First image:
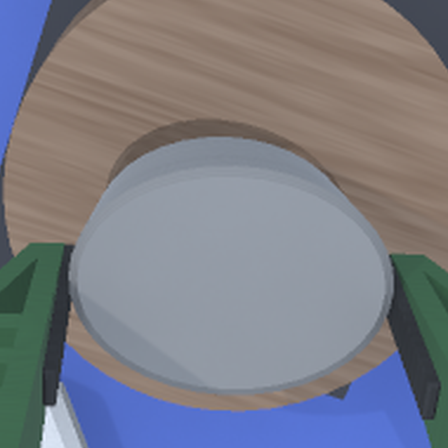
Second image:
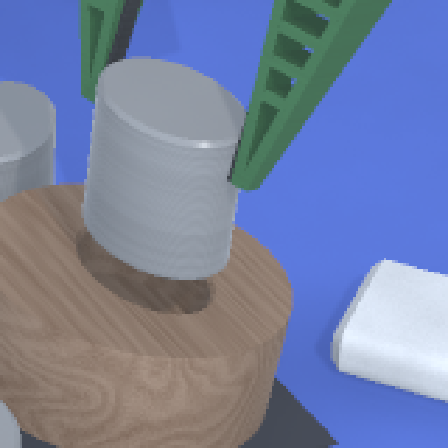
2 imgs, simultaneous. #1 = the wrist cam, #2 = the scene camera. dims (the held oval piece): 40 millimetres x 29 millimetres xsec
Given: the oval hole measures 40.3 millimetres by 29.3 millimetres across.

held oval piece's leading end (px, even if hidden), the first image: [221, 228]
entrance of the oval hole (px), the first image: [229, 215]
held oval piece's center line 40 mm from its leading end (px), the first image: [229, 284]
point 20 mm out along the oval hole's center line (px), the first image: [235, 257]
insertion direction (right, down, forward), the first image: [0.05, -0.38, 0.93]
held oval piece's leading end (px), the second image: [154, 236]
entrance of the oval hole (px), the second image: [144, 266]
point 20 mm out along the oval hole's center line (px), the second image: [160, 195]
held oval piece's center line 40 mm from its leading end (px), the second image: [173, 99]
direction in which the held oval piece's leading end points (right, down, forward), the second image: [-0.07, 0.86, 0.51]
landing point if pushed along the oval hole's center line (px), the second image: [146, 270]
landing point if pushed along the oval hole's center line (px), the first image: [219, 209]
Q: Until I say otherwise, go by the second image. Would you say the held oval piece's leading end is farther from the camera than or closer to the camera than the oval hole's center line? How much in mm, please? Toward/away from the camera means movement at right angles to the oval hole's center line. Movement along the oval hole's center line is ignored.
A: closer, 1.9 mm
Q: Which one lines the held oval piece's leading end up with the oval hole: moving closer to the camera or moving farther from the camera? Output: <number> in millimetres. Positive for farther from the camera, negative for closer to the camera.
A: 1.9
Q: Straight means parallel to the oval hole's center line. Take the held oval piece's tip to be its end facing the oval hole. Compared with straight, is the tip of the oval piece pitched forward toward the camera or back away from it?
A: The tip is pitched back away from the camera.
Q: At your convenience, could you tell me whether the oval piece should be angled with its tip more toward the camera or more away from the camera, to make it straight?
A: Toward
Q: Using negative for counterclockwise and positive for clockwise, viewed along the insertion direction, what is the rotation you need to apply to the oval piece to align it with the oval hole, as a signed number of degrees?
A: +17.5°
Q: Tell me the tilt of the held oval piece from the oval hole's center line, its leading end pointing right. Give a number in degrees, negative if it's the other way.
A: 4.2
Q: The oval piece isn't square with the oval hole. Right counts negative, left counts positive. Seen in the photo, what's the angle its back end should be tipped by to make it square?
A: -4.2°
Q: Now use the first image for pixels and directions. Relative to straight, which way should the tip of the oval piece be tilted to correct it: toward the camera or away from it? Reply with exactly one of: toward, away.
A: toward
